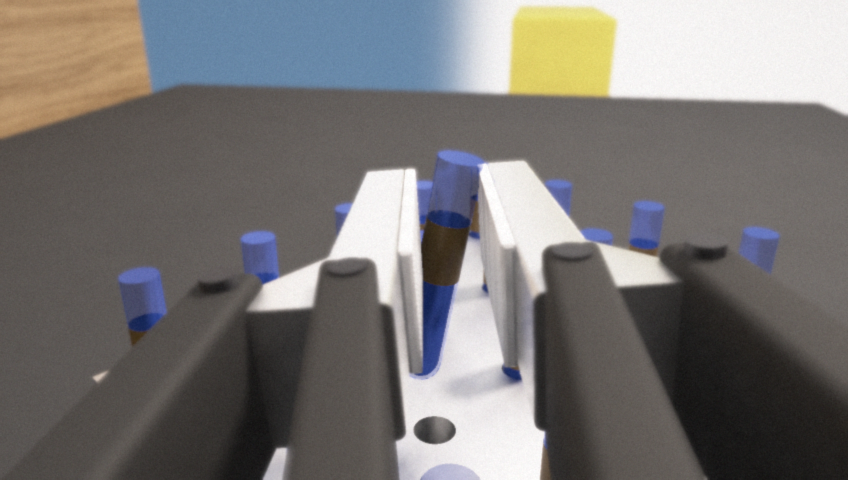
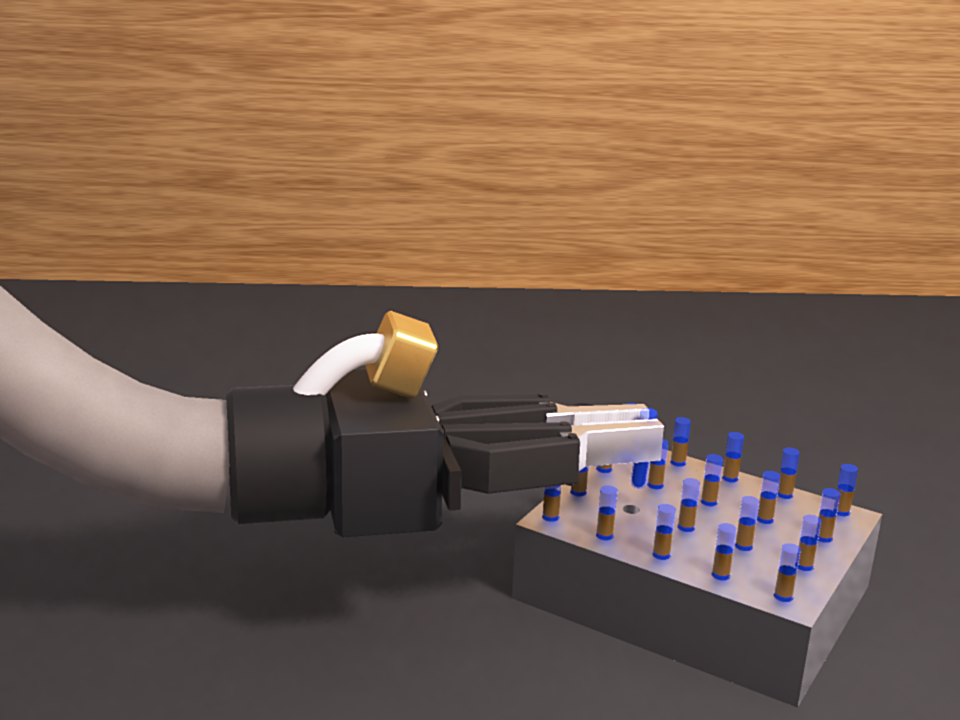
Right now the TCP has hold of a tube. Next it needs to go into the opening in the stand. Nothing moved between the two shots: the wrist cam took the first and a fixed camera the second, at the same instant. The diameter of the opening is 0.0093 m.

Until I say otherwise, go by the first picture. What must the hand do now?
Swing the tube's tail end 9 deg left, pivoting on its tip. Shift the tube 3.6 mm right and 3.8 mm towards the camera. Then push it straight in.
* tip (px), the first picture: (418,375)
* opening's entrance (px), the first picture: (434,429)
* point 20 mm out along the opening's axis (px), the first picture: (435,350)
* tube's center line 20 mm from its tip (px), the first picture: (434,294)
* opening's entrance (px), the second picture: (631,509)
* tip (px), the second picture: (637,487)
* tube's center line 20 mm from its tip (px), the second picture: (642,457)
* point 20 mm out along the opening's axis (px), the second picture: (634,476)
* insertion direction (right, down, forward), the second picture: [-0.04, 0.91, 0.41]
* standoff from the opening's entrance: 11.2 mm
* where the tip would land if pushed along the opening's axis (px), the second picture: (635,505)
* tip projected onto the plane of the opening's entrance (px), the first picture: (418,418)
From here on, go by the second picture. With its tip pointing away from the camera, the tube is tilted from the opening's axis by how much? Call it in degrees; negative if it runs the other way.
9
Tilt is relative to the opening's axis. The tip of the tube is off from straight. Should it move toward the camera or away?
toward
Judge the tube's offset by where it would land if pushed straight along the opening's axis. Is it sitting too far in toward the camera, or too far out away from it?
Too far out away from it
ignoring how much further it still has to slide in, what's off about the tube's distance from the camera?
it's too far
